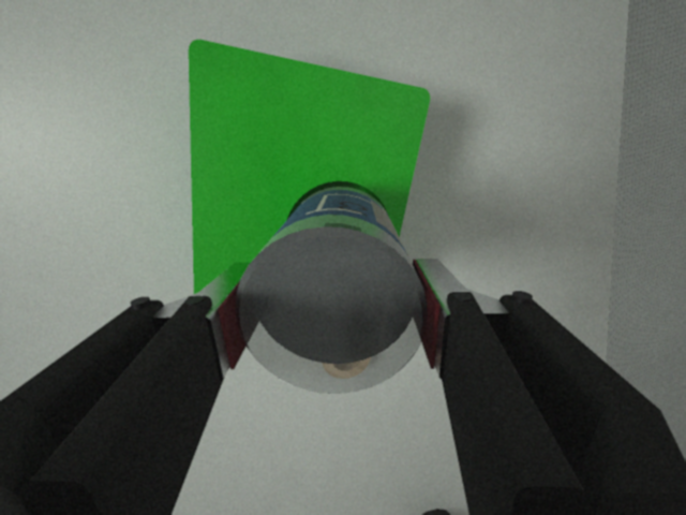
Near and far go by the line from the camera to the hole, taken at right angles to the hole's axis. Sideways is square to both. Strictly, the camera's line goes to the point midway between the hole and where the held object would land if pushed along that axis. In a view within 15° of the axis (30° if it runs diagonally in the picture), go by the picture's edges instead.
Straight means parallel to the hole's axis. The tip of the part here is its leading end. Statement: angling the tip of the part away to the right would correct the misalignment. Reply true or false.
false

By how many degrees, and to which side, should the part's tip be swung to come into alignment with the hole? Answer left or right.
10 degrees, left

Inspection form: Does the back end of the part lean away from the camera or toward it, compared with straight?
The back end leans 6° toward the camera.
